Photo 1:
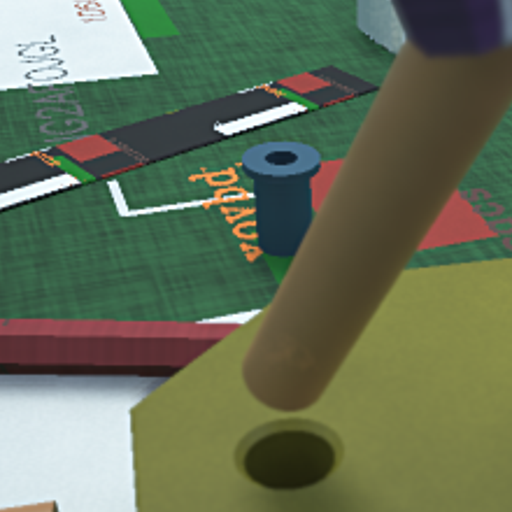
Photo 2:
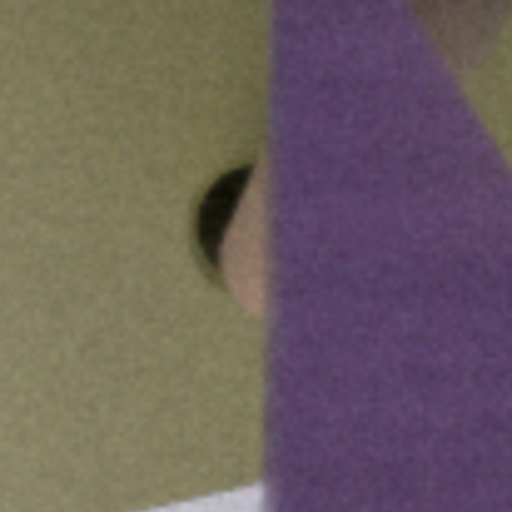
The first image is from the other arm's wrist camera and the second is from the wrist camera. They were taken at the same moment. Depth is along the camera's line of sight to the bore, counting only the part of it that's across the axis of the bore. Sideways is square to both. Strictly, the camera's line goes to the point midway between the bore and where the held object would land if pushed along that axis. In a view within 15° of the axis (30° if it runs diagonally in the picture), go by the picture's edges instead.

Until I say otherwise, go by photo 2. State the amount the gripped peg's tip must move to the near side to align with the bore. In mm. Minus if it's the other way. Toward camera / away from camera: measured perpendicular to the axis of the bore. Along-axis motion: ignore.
+0.1
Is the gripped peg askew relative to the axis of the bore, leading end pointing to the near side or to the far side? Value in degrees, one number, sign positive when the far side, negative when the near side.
+26
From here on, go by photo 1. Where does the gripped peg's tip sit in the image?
(284, 372)
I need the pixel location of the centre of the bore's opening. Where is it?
(289, 452)
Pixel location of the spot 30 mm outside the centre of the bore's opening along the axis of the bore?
(278, 227)
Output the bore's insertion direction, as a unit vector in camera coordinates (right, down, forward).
[-0.07, 0.85, 0.53]
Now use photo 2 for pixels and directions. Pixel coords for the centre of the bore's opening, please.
(259, 228)
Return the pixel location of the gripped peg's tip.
(280, 263)
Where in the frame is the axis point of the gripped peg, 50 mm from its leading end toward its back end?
(406, 27)
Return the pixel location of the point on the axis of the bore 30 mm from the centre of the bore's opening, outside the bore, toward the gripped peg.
(319, 326)
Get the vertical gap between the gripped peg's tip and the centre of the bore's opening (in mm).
11.5 mm
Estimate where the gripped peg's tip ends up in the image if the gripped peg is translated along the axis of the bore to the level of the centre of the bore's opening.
(259, 229)
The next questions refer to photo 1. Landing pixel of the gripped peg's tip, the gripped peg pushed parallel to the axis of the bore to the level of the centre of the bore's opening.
(288, 452)
